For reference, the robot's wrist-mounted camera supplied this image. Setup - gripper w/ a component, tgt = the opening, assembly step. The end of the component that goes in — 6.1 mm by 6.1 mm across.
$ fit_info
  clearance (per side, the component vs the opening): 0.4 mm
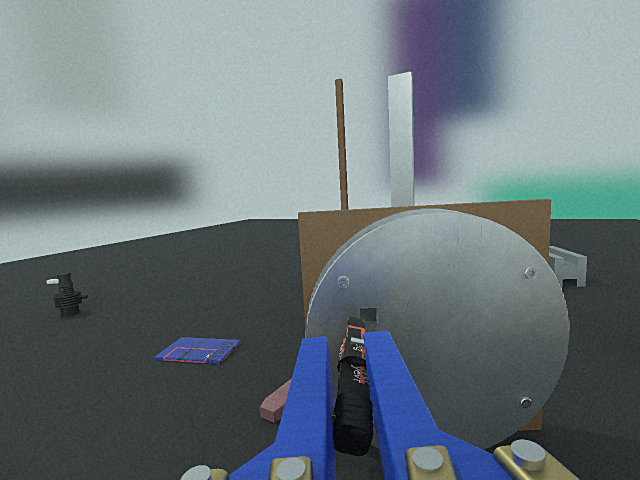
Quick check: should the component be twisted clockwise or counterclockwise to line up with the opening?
counterclockwise
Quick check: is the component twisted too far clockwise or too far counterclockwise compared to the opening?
clockwise
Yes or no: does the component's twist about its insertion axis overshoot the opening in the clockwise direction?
Yes
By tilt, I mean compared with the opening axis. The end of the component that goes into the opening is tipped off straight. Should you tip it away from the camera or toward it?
away
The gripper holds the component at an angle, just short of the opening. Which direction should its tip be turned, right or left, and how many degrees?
Left, 7 degrees
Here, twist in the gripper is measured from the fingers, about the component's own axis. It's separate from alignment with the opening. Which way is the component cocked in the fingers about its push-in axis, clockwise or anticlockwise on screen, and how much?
clockwise, 16°
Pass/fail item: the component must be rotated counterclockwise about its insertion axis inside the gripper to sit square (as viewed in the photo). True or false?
True
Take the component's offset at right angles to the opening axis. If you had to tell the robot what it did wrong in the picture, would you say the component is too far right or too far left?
I'd say it's too far left.
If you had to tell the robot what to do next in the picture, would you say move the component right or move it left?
I'd say move it right.
